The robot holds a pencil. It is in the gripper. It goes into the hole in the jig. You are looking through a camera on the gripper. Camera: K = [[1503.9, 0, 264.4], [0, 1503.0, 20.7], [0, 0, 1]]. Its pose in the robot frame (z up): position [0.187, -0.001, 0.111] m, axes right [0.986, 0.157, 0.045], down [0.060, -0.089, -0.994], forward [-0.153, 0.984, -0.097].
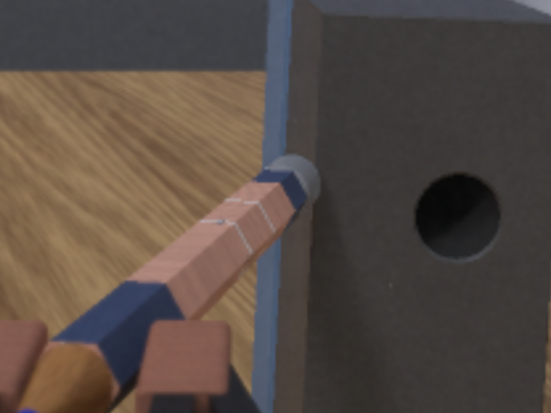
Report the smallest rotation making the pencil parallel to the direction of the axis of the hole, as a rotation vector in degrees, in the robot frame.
[0, 0, 16]
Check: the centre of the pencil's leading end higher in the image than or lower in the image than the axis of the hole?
higher
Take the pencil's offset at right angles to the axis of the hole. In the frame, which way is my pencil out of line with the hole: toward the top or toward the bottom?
top
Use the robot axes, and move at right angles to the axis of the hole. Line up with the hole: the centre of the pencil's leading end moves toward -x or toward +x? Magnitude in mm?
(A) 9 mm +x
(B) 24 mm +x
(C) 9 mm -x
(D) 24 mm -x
B
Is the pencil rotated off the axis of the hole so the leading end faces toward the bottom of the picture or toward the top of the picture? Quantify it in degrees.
1° down
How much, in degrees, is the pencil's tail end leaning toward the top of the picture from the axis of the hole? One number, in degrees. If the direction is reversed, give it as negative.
1
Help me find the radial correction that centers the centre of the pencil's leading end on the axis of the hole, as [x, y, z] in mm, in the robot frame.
[23.7, 5.4, -4.7]
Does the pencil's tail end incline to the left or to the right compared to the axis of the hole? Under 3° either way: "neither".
left
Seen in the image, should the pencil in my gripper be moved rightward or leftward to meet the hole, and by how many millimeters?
Rightward, 24 mm
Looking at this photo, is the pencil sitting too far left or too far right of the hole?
It's sitting too far left.
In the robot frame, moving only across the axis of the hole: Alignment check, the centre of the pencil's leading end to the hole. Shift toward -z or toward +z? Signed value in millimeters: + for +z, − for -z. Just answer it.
-5
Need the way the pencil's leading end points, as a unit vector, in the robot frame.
[0.06, 1.00, -0.01]
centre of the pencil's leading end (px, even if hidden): (294, 182)
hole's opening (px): (458, 217)
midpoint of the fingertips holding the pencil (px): (99, 365)
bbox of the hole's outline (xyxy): [416, 175, 500, 259]
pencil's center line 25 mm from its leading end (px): (254, 218)
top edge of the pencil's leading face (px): (294, 160)
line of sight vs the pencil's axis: 16°
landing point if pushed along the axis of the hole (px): (293, 180)
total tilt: 16°
